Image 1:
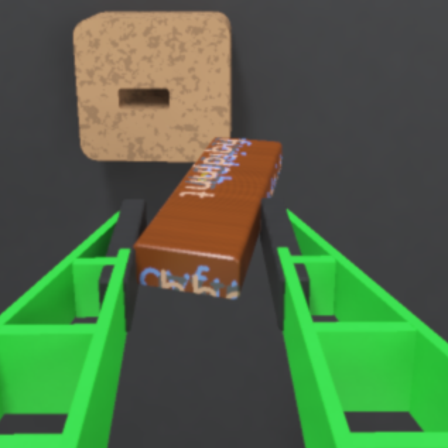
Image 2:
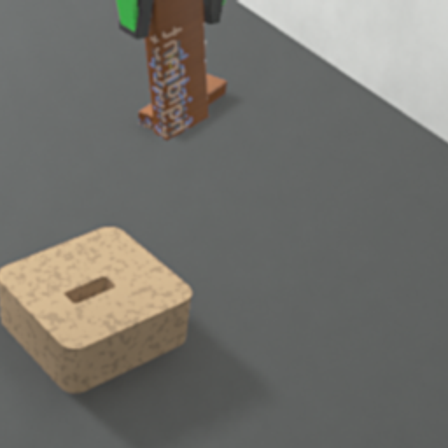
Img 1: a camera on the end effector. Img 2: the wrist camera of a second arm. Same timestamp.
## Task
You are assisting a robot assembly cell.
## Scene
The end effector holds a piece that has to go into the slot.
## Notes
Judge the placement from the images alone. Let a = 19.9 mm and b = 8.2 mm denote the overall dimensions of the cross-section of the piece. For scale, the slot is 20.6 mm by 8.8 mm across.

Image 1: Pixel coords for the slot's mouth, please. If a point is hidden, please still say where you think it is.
(143, 98)
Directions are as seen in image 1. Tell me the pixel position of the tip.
(246, 152)
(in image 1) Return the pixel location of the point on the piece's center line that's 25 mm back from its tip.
(227, 188)
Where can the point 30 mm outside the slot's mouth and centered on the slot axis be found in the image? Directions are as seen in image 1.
(128, 122)
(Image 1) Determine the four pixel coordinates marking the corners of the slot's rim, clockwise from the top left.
(117, 88), (169, 88), (169, 109), (118, 109)
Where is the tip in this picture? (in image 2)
(181, 124)
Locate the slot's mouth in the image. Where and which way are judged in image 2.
(89, 289)
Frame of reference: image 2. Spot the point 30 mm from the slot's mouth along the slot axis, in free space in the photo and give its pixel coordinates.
(90, 225)
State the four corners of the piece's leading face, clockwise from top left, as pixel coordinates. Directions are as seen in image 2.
(153, 132), (195, 108), (210, 117), (166, 142)
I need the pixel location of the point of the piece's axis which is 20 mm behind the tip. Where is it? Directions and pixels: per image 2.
(177, 74)
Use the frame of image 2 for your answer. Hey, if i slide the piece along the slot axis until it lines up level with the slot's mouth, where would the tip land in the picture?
(168, 255)
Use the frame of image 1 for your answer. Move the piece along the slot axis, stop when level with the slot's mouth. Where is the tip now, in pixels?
(245, 98)
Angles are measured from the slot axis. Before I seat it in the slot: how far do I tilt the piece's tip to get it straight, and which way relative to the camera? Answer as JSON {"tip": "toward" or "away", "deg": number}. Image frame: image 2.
{"tip": "toward", "deg": 6.3}
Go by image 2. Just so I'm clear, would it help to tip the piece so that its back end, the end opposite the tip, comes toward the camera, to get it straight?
No
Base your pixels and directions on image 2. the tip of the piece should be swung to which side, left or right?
left
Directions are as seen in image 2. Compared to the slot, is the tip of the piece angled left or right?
Right.
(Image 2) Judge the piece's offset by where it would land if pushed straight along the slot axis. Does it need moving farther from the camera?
No.
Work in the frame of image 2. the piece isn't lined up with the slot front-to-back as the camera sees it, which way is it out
back, away from the camera
